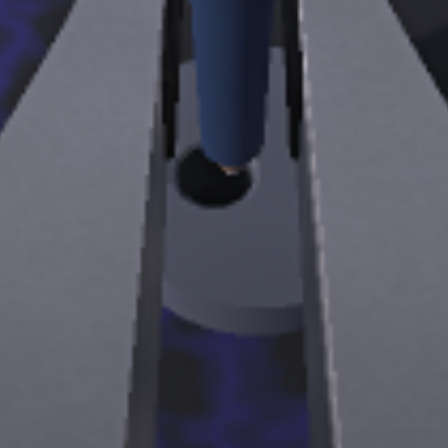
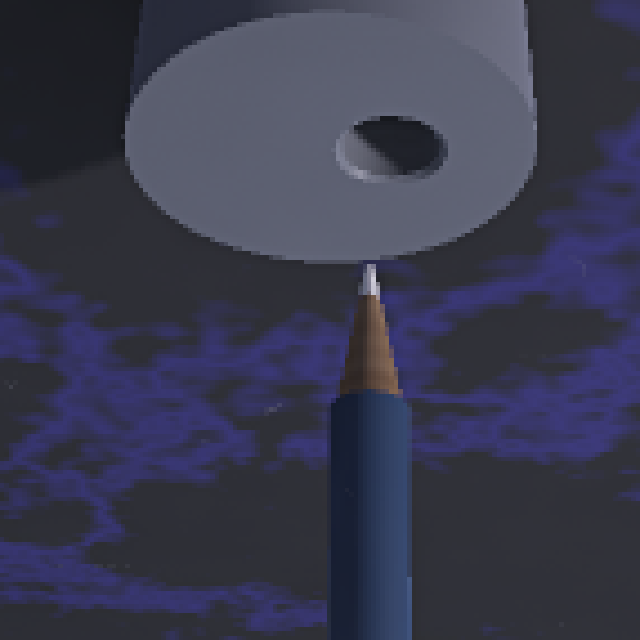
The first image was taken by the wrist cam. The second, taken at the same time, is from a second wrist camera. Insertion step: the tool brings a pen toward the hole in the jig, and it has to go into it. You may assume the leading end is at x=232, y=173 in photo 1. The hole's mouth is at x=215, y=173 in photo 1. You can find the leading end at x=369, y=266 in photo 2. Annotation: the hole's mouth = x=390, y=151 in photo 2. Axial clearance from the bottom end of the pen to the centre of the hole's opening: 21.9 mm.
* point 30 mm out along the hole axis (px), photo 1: x=213, y=122
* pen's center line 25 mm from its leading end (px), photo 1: x=232, y=126
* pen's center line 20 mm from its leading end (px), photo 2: x=369, y=422
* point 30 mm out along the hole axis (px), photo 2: x=392, y=354
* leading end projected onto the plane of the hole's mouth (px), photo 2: x=369, y=120
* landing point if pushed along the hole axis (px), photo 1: x=232, y=206
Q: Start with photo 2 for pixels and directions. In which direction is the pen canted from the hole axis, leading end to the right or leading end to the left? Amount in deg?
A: 0°
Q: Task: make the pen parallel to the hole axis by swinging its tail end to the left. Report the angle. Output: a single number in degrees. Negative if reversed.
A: 0
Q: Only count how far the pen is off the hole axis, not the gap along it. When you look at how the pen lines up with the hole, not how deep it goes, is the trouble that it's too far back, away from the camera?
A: No
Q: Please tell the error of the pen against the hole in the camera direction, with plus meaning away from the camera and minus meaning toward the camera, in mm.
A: -6 mm
